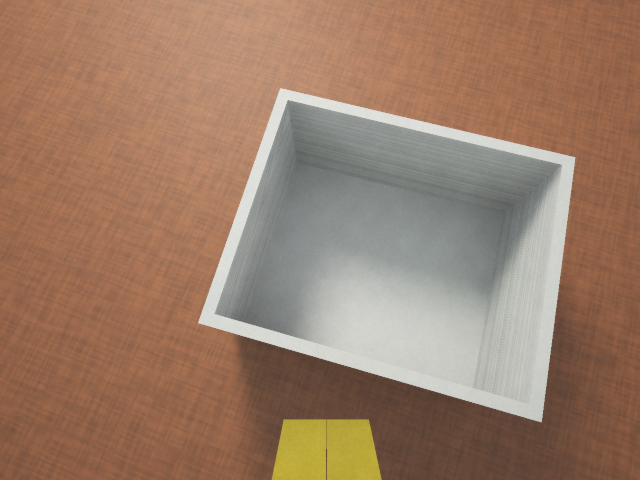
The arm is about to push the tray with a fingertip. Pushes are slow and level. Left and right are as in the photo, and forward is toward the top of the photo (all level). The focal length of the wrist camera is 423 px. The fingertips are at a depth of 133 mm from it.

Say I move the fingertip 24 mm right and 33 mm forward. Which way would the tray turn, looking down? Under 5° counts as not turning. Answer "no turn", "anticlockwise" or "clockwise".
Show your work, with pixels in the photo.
The push goes from (326, 440) to (397, 332).
In the photo, it goes mostly up.
The center of mass is at (383, 259). Projected to the push's height, it's at (390, 245).
The push's line passes right of the center of mass.
Pushing up, right of the center of mass, turns it counterclockwise.
Answer: anticlockwise

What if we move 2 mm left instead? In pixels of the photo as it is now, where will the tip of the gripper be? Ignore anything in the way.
(318, 440)

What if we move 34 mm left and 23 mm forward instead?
(224, 363)

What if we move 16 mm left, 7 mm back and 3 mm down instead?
(276, 462)
